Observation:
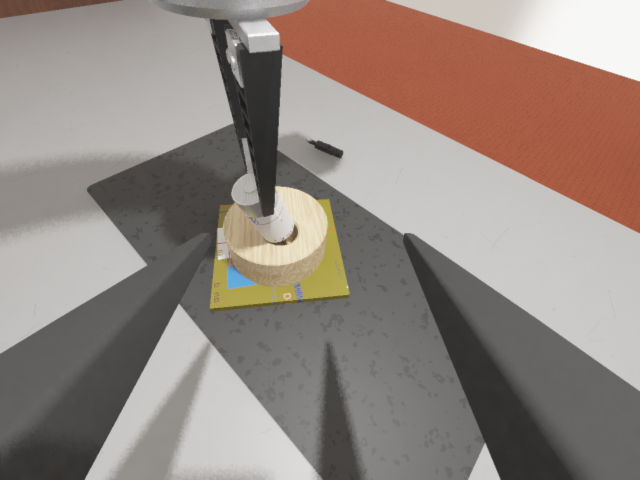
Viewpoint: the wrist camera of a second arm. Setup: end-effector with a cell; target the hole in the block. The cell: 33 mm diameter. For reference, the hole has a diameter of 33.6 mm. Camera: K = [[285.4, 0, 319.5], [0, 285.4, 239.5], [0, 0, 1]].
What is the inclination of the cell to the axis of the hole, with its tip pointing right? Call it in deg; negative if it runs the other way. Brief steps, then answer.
Tip at [277, 227]
50 mm back along its center line: [256, 196]
If it were straight, that would be at [274, 188]
The difference has a component of 18.0 px left
At about 1.24 px/mm, that's 18.0 / 1.24 = 14.5 mm
Its upper end leans asin(14.5 / 50) = 17° that way, so its tip points right
Answer: 17
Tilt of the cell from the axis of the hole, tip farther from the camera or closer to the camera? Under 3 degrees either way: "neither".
Farther
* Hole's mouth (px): [280, 230]
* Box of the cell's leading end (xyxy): [261, 213, 294, 242]
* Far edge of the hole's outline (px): [279, 217]
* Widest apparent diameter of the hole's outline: 35 px
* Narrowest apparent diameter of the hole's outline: 27 px
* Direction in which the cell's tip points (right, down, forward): [0.21, 0.47, 0.86]
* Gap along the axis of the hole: 5.0 mm
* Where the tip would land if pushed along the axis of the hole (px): [278, 230]
